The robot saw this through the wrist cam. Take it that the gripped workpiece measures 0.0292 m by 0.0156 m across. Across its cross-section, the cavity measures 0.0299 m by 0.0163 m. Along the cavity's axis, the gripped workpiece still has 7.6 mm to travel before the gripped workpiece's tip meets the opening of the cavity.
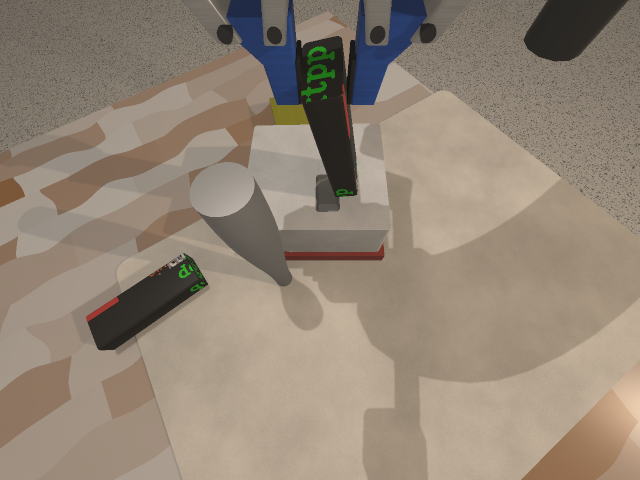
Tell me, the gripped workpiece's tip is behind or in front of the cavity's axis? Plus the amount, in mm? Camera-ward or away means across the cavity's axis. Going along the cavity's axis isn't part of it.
8 mm behind
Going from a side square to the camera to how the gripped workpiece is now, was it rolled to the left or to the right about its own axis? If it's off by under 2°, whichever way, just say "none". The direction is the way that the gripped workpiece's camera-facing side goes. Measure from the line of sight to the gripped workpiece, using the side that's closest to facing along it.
Left
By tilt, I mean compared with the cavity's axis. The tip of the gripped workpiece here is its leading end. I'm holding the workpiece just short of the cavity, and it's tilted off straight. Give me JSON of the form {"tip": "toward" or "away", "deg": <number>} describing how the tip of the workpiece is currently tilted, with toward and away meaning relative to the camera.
{"tip": "away", "deg": 7}
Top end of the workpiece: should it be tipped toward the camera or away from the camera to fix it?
away
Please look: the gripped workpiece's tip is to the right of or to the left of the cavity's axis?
Right
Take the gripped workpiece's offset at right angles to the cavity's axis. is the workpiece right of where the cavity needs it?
yes
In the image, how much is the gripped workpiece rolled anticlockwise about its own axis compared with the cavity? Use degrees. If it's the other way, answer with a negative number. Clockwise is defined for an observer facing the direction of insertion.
0
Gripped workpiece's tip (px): [345, 176]
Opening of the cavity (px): [327, 192]
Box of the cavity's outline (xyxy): [315, 174, 339, 211]
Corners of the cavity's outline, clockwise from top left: [316, 174], [339, 174], [339, 211], [315, 211]
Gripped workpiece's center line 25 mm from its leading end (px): [340, 154]
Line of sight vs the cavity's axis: 34°
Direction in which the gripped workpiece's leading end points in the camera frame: [0.21, 0.27, 0.94]
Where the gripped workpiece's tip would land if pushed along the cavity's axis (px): [344, 183]
